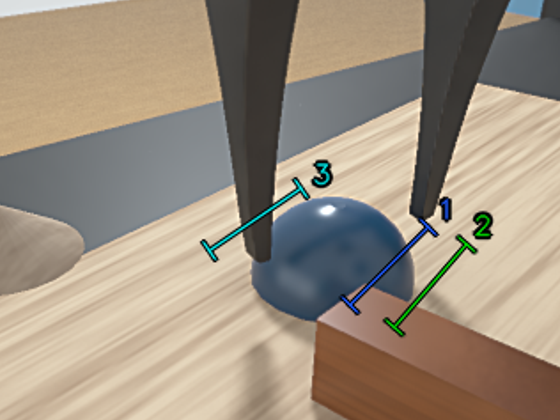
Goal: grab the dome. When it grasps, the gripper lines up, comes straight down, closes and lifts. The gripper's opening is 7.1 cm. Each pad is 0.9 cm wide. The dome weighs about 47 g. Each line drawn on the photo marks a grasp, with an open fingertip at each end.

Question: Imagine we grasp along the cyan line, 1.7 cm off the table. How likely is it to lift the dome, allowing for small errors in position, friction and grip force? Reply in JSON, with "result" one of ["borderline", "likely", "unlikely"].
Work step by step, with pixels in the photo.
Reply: Open fingertips: [209, 250] and [301, 188]
Way in: clear.
Between the pads: nothing. They close 0.4 cm to the side of it.
Answer: {"result": "unlikely"}
